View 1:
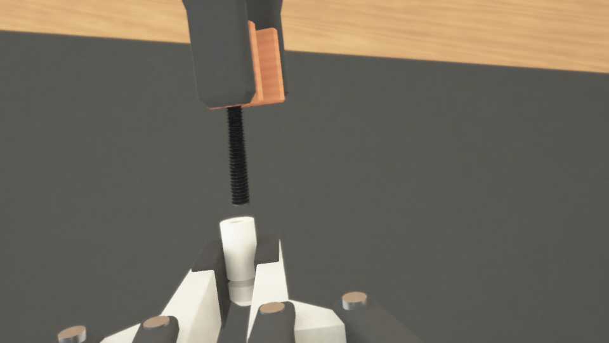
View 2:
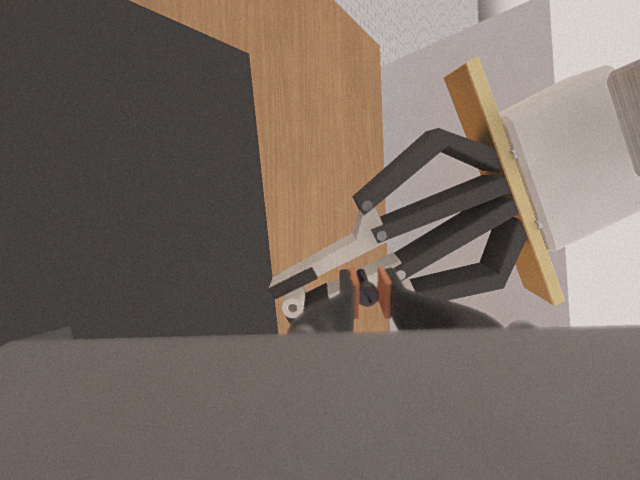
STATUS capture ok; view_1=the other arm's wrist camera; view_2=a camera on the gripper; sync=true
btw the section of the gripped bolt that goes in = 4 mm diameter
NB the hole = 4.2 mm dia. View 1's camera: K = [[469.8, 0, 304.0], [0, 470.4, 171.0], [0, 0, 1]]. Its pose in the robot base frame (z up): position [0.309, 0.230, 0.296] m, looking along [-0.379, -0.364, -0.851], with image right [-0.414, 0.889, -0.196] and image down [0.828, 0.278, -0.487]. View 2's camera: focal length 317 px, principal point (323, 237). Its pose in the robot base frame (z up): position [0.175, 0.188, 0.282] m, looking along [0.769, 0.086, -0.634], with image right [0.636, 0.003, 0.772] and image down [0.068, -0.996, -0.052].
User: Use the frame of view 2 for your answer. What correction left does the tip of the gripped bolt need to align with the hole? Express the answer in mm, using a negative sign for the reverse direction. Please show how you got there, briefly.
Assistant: Tip at (360, 272), hole at (292, 308)
Gap along the axis ≈ 10.6 mm
Pushed straight in, it lands at (357, 264)
Its miss has a component of 65.2 px right
Scale that way ≈ 2.26 px/mm
Offset = 65.2 / 2.26 = 28.8 mm
Answer: 28.8
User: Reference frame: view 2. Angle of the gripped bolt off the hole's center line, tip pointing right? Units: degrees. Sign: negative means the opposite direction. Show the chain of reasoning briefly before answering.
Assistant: Tip at (360, 272)
20 mm back along its center line: (365, 290)
If it were straight, that would be at (366, 293)
The difference has a component of 1.1 px left
At about 2.95 px/mm, that's 1.1 / 2.95 = 0.4 mm
Its tail end leans asin(0.4 / 20) = 1° that way, so its tip points right
Answer: 1
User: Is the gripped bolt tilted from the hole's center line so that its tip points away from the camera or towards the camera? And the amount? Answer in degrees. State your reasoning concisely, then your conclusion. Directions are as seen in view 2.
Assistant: If it were straight, the gripped bolt would be seen about 22° from end-on
It's seen about 18° from end-on
Its tail end leans 22 - 18 = 4° towards the camera, so its tip points away from the camera
Answer: Away, 4 degrees
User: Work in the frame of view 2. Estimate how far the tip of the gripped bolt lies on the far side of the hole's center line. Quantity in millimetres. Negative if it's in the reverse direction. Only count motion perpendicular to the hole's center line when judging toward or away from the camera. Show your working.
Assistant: View 2: tip at (360, 272), hole at (292, 308)
View 1: tip at (240, 204), hole at (236, 220)
Let g be the gap along the axis, d the offset away from view 2's camera, and s the offset to the right in view 2
s ≈ 28.8 mm
In view 2 it looks -18.6 mm out along the axis: 0.46 g + 0.87 d - 0.19 s = -18.6
In view 1 it looks 3.3 mm out along the axis: 0.98 g + 0.11 d - 0.17 s = 3.3
Solving: g = 10.7 mm, d = -20.7 mm
Answer: -20.7
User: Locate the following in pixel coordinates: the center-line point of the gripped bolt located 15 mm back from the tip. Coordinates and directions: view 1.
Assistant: (236, 131)
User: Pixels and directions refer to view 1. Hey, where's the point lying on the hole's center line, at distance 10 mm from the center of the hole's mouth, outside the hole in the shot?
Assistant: (232, 186)
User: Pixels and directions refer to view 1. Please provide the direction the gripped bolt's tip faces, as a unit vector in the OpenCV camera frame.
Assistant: [0.05, 0.99, 0.12]
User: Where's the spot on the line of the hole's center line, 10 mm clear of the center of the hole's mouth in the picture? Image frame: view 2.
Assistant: (290, 319)
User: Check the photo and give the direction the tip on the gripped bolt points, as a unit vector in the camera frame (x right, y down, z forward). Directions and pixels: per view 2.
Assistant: [0.02, -0.19, 0.98]
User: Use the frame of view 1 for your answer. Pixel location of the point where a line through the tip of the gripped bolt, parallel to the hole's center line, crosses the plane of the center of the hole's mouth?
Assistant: (247, 253)
